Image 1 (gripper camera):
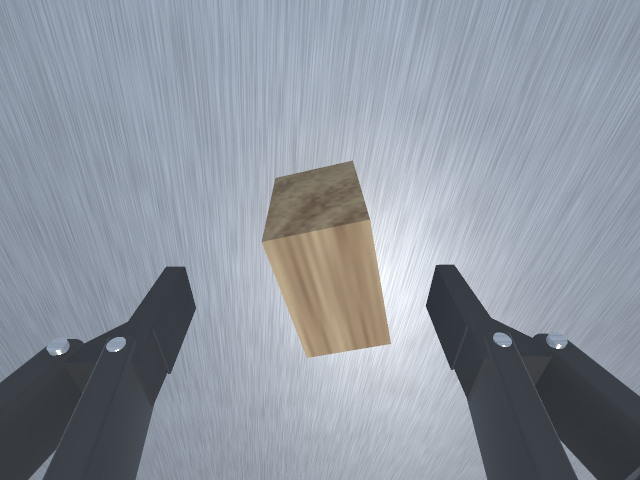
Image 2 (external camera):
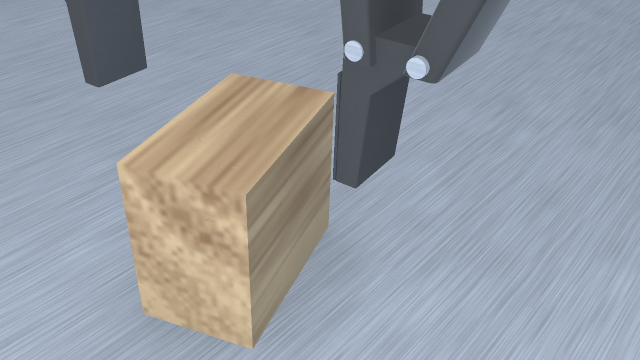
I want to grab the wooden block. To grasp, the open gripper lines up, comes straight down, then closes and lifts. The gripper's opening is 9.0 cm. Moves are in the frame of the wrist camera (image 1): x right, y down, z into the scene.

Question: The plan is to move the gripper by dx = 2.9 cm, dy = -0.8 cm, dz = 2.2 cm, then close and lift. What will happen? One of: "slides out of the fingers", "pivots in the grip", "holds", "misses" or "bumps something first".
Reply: holds

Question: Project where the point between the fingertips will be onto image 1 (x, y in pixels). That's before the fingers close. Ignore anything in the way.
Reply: [379, 261]

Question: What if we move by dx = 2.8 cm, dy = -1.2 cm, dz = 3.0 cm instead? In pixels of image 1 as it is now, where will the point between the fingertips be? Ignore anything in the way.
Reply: [372, 253]

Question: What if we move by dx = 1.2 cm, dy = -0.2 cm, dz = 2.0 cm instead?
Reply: [341, 275]
